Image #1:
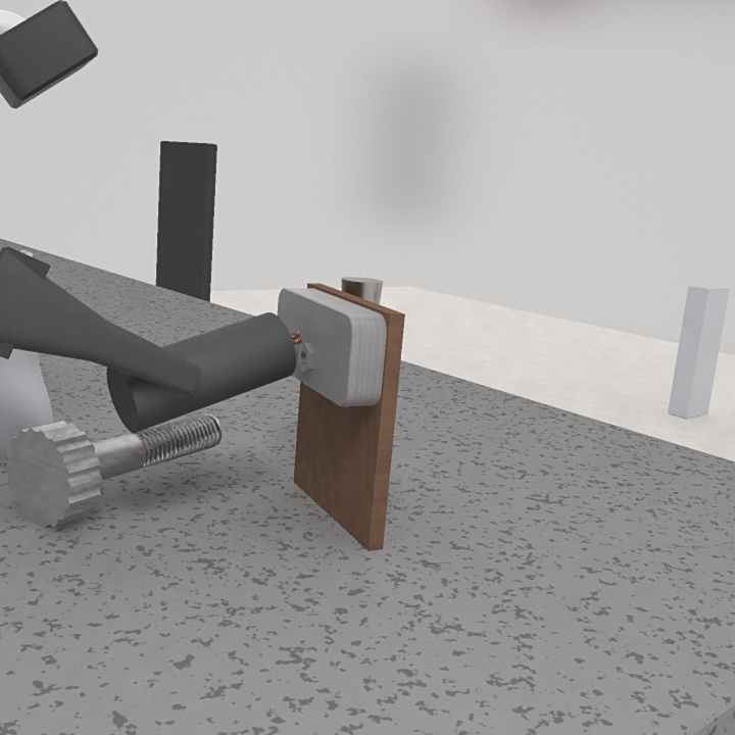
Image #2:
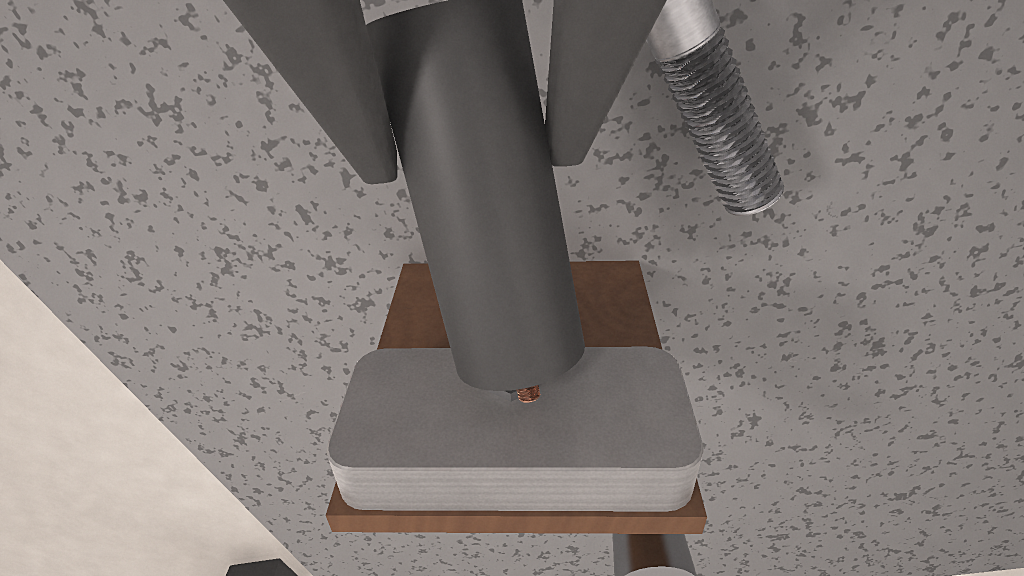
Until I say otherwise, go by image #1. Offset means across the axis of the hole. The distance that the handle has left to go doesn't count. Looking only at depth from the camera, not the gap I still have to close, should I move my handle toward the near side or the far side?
Toward the near side.
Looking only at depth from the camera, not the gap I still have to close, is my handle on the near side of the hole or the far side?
It's on the far side.
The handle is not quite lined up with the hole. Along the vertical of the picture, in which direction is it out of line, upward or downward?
Upward
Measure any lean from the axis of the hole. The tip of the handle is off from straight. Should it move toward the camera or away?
toward
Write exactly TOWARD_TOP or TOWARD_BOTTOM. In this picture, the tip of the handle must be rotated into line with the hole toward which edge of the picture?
TOWARD_BOTTOM
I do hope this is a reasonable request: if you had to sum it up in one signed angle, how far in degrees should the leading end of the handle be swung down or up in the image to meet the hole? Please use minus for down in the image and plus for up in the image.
-17°
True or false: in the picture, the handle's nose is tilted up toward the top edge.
True
